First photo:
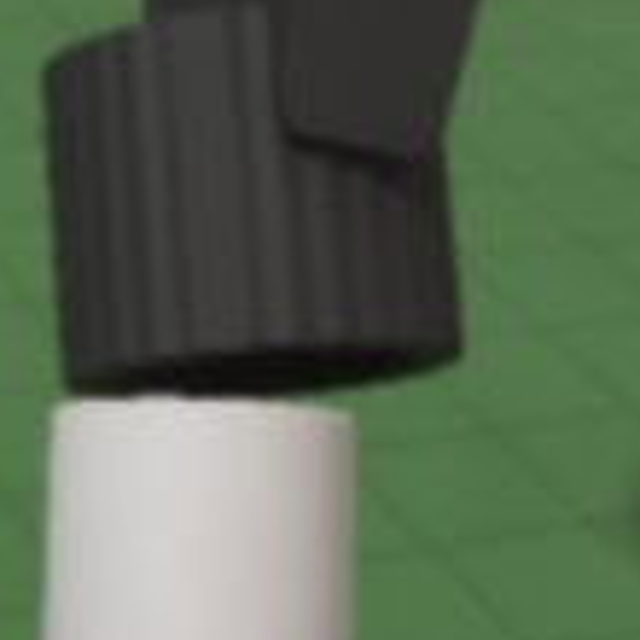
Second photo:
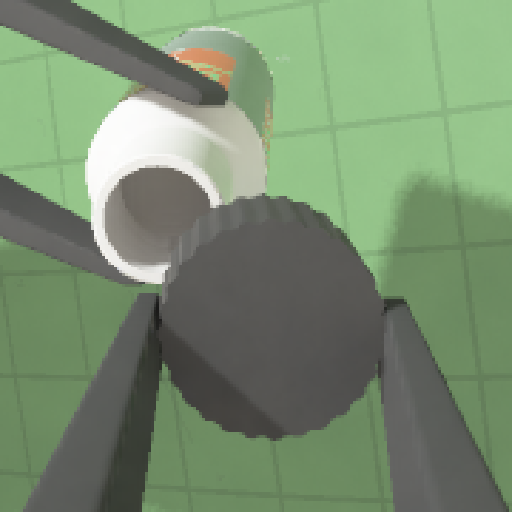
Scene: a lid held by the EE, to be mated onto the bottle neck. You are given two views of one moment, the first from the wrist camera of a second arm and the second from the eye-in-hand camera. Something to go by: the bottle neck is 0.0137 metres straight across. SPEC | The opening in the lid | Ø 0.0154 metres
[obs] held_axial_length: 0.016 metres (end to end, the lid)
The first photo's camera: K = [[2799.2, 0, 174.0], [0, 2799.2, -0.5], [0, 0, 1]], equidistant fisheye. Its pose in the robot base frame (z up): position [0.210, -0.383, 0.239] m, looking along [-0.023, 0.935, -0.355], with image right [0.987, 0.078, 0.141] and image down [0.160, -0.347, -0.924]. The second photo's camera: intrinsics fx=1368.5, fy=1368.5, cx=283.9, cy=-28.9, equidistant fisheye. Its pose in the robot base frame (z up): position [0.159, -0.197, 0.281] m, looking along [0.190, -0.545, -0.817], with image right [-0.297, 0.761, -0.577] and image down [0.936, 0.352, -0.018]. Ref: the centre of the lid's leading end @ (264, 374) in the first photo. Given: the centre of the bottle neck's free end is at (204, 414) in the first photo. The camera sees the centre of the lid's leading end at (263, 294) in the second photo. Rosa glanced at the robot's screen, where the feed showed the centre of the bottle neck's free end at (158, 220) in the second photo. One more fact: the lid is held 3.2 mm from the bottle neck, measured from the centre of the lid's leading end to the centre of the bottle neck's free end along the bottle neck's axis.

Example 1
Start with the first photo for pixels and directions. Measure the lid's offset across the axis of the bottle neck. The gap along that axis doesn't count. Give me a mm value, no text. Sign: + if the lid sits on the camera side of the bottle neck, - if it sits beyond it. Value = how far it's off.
-12.3
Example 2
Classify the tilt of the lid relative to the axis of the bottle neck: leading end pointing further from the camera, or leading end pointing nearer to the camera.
nearer
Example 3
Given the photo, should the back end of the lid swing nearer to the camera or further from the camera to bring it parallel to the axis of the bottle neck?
nearer
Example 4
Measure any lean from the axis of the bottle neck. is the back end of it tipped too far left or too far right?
left
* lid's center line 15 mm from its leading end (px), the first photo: (239, 82)
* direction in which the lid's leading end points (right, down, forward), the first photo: [0.08, 0.96, -0.27]
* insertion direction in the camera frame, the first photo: [-0.03, 0.97, -0.24]
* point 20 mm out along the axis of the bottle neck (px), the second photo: (136, 275)
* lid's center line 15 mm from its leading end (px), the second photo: (272, 328)
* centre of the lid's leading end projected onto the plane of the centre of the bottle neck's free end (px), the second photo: (264, 284)
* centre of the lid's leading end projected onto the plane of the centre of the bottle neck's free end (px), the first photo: (262, 439)
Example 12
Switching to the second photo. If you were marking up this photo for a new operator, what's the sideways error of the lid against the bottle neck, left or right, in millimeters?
Right, 11.8 mm
